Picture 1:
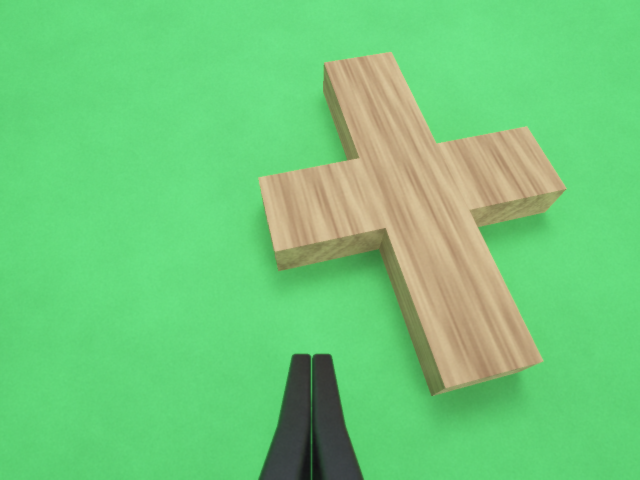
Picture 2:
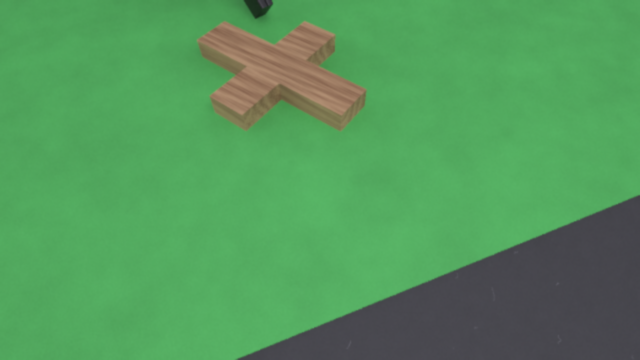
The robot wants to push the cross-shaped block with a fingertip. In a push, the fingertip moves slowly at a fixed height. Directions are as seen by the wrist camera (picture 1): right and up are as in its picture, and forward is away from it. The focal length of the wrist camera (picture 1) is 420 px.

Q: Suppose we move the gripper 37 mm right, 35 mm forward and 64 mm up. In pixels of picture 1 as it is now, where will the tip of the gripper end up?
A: (415, 180)

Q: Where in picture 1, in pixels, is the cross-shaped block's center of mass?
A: (408, 195)

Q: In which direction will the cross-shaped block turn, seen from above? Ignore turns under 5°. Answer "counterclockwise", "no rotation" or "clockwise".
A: no rotation

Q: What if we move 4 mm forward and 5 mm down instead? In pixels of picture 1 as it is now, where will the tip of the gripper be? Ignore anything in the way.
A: (311, 400)
